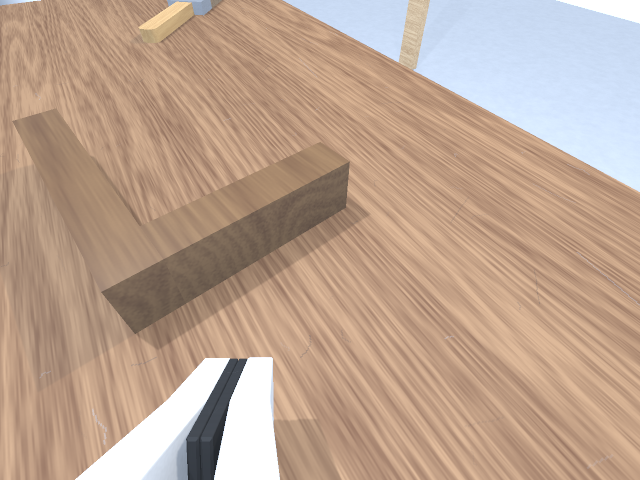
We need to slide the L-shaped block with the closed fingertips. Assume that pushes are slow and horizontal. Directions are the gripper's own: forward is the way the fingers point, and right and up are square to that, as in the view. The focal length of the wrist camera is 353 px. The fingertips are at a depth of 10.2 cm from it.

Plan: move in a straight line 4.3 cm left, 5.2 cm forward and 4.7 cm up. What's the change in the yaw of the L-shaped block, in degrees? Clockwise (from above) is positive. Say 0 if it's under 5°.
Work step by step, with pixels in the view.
The push goes from (239, 390) to (160, 219).
In the view, it goes mostly up.
The center of mass is at (154, 206). Projected to the push's height, it's at (147, 191).
The push's line passes through the center of mass.
Pushing up, through the center of mass, slides it with almost no turn.
Answer: 0

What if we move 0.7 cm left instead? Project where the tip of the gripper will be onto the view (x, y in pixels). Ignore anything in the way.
(214, 390)
